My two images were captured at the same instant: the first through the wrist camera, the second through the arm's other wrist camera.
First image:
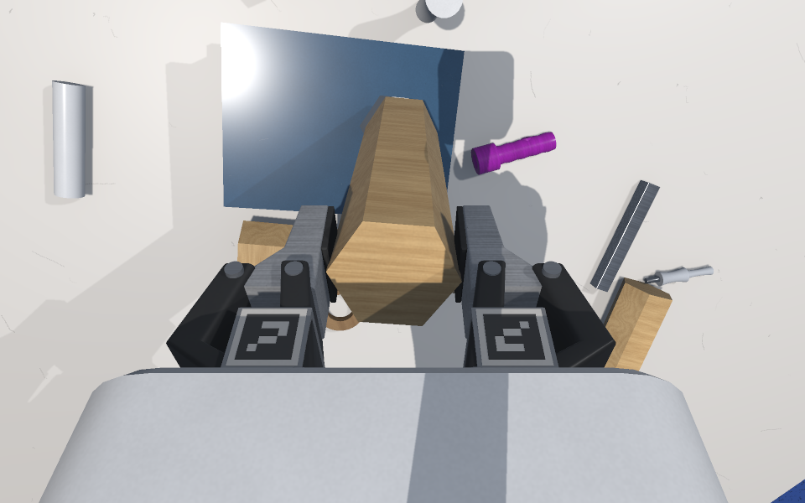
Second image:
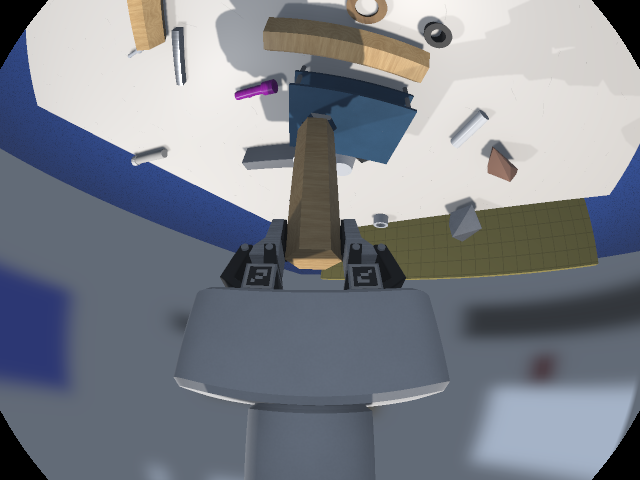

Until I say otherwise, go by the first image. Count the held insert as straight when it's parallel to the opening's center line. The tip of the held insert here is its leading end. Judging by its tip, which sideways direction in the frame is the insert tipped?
Right
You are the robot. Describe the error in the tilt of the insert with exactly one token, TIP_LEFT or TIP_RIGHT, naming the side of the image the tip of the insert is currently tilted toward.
TIP_RIGHT
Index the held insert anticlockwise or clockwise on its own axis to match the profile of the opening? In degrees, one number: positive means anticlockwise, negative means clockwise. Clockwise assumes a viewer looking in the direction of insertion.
-1
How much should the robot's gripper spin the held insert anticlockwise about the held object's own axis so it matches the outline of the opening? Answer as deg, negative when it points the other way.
-1
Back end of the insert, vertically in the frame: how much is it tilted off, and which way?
11°, down
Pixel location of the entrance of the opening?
x=395, y=129
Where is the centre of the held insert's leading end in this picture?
x=401, y=129
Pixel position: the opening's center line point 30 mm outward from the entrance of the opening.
x=402, y=134
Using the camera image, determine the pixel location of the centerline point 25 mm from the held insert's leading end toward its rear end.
x=400, y=144
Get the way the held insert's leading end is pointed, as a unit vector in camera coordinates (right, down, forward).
[0.00, -0.49, 0.87]
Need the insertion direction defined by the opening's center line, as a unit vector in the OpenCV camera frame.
[-0.14, -0.32, 0.94]
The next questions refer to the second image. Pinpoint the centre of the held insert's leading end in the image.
x=315, y=130
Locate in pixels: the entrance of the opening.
x=319, y=125
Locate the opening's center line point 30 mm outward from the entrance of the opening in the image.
x=315, y=145
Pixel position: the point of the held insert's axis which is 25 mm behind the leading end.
x=315, y=145
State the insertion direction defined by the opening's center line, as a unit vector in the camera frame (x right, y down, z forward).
[0.14, -0.94, 0.30]
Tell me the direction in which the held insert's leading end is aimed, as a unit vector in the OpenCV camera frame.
[0.00, -0.88, 0.48]
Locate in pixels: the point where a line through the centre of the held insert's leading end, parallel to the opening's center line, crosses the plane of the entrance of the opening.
x=317, y=125
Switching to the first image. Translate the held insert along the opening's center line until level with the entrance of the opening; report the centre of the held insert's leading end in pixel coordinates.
x=399, y=128
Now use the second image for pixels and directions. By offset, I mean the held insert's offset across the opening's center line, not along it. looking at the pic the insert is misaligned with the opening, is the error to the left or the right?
to the left
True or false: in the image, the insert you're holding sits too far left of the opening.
True
